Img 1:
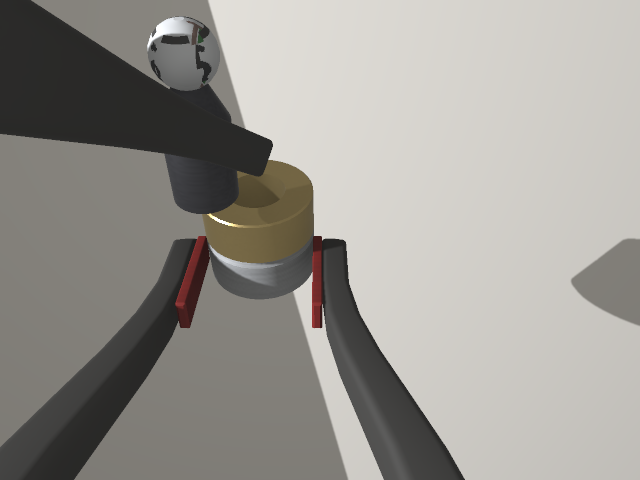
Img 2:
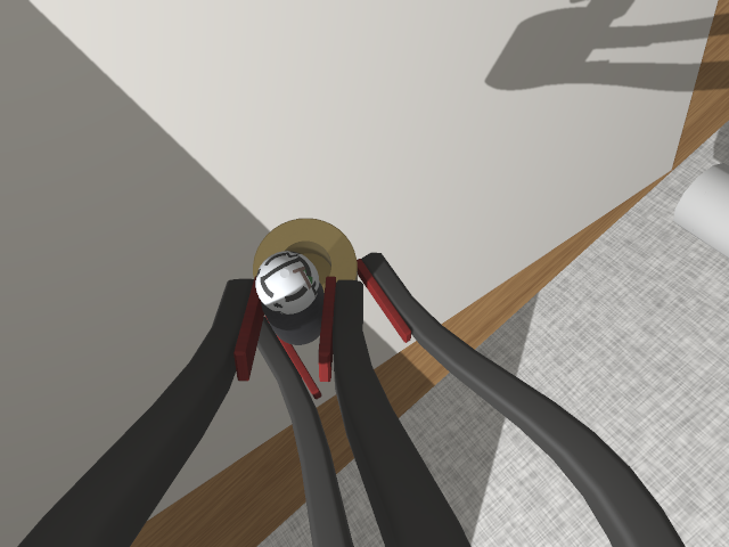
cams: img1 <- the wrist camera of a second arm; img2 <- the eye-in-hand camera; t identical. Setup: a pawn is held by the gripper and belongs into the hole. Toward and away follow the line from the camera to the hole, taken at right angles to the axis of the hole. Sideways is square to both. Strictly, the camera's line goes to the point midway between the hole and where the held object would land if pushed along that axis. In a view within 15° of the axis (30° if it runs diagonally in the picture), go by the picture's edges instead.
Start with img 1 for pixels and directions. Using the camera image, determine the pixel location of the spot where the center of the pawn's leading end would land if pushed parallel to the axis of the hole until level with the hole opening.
(212, 225)
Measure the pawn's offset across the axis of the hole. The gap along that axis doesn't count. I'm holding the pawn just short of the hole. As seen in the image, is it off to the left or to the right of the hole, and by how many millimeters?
To the left, 11.0 mm
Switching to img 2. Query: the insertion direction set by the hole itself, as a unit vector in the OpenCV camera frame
[0.00, 0.29, 0.96]
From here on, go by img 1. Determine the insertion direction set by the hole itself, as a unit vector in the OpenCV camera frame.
[0.01, 0.75, 0.66]
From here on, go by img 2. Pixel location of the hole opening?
(304, 266)
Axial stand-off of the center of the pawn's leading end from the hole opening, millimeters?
8.3 mm
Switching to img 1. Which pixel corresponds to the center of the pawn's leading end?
(207, 195)
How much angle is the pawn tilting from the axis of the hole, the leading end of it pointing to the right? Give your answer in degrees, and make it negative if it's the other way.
-1
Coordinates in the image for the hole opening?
(256, 190)
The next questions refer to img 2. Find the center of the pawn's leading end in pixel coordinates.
(299, 317)
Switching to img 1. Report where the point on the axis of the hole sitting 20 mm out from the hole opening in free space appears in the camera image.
(248, 114)
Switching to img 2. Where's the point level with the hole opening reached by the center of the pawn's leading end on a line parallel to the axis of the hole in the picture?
(302, 325)
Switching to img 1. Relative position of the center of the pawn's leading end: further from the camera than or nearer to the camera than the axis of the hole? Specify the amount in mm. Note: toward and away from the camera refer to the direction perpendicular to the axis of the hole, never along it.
Nearer, 11.1 mm
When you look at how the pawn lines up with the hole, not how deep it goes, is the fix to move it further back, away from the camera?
Yes
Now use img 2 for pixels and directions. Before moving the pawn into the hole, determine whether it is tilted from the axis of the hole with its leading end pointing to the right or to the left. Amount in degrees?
Left, 1 degree
